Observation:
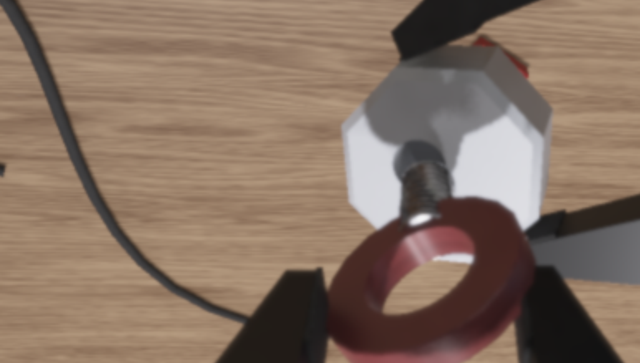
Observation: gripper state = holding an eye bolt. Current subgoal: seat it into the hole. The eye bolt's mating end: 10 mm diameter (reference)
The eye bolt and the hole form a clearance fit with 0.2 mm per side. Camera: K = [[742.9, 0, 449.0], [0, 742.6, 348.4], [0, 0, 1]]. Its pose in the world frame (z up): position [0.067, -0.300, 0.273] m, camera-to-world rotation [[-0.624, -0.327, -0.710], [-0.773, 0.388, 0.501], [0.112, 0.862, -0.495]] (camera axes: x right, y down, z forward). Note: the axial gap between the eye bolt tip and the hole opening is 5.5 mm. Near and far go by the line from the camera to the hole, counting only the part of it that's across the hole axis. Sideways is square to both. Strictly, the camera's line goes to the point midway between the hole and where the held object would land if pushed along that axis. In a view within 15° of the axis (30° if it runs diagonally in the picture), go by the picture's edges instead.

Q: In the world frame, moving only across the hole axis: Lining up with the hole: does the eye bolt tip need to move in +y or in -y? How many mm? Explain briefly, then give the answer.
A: Move right ≈ -2.9 mm, along [-0.80, -0.37, 0.47]
Move away from the camera ≈ 1.1 mm, along [-0.32, 0.93, 0.19]
y: -2.9 × -0.37 + 1.1 × 0.93 = 2.1 mm
=> +y, 2.1 mm

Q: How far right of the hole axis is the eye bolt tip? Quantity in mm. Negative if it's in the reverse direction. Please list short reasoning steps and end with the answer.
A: Tip at [428, 183], hole at [419, 167]
Gap along the axis ≈ 5.5 mm
Pushed straight in, it lands at [435, 171]
Its miss has a component of 15.6 px right
Scale that way ≈ 5.46 px/mm
Offset = 15.6 / 5.46 = 2.9 mm
=> 2.9

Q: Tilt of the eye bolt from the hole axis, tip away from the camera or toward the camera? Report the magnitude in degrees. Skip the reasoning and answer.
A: toward, 1°

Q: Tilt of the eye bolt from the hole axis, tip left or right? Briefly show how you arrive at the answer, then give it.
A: Tip at [428, 183]
30 mm back along its center line: [426, 293]
If it were straight, that would be at [379, 265]
The difference has a component of 55.1 px right
At about 6.71 px/mm, that's 55.1 / 6.71 = 8.2 mm
Its rear end leans asin(8.2 / 30) = 16° that way, so its tip points left
=> left

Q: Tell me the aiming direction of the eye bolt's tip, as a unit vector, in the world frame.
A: [-0.26, 0.08, -0.96]

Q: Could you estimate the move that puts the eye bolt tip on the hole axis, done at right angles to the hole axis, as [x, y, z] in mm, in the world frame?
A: [2.0, 2.1, -1.1]

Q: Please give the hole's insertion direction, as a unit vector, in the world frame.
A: [-0.50, 0.00, -0.86]

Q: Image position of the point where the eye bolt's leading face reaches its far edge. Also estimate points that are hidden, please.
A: [415, 202]

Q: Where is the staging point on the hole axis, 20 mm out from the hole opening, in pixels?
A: [389, 214]

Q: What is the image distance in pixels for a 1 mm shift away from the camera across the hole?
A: 4.9

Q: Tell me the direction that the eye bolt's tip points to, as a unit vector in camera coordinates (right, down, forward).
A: [-0.01, -0.71, 0.70]

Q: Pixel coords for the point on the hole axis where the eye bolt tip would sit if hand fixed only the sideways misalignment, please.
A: [411, 179]
